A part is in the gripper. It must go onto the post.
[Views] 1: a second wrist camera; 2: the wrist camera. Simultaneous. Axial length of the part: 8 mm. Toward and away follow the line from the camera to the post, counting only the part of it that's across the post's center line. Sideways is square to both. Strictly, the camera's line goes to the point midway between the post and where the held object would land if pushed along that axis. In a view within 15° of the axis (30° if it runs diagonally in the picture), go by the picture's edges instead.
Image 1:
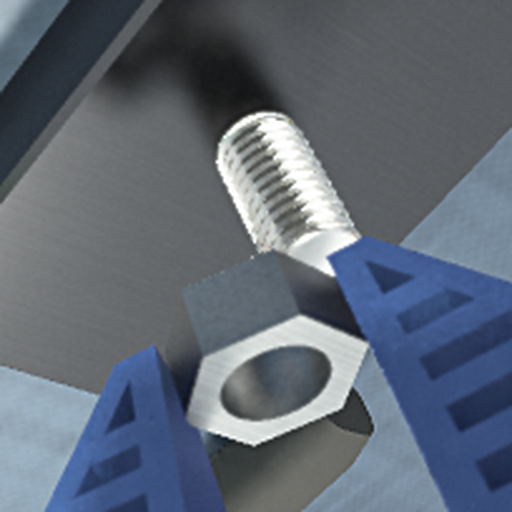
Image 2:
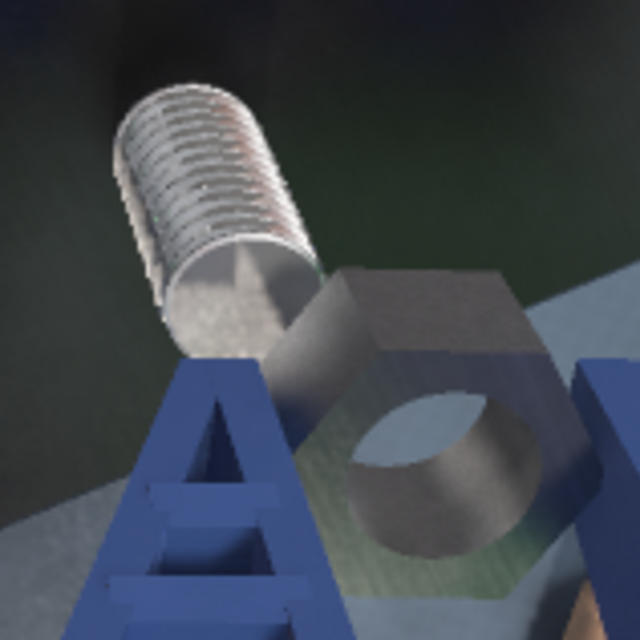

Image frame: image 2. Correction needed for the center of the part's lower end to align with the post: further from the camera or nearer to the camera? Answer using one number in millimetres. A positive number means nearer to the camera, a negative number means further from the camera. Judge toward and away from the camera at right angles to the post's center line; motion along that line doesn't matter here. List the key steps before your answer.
Image 2: leading end at (397, 387), post at (247, 306)
Image 1: leading end at (251, 315), post at (320, 266)
Let g be the gap along the axis, d the offset away from image 2's camera, and s the offset to the right in image 2
s ≈ 6.1 mm
In image 2 it looks 6.9 mm out along the axis: 0.56 g + 0.82 d - 0.03 s = 6.9
In image 1 it looks 1.2 mm out along the axis: 0.78 g - 0.58 d + 0.26 s = 1.2
Solving: g = 3.9 mm, d = 6.0 mm
=> 6.0

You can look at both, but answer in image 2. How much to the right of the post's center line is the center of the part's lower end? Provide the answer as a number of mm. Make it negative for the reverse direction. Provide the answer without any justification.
6.1

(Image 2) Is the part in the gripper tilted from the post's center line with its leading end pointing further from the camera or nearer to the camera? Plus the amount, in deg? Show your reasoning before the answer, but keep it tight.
If it were straight, the part would be seen about 37° from end-on
It's seen about 38° from end-on
Its rear end leans 38 - 37 = 1° further from the camera, so its leading end points nearer to the camera
=> nearer, 1°
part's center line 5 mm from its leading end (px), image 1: (265, 355)
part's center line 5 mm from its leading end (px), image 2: (424, 438)
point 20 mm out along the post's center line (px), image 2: (328, 517)
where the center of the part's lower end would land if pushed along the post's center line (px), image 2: (379, 349)
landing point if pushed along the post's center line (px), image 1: (238, 287)

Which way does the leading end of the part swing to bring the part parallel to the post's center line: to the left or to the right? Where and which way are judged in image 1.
left

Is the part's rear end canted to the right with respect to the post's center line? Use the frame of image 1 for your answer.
no
